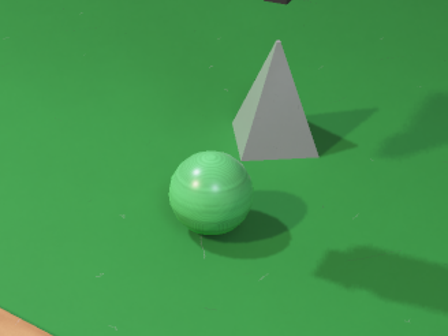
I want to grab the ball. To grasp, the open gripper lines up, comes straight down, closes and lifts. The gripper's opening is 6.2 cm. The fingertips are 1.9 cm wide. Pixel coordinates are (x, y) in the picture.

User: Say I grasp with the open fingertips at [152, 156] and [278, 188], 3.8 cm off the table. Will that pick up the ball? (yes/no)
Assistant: no
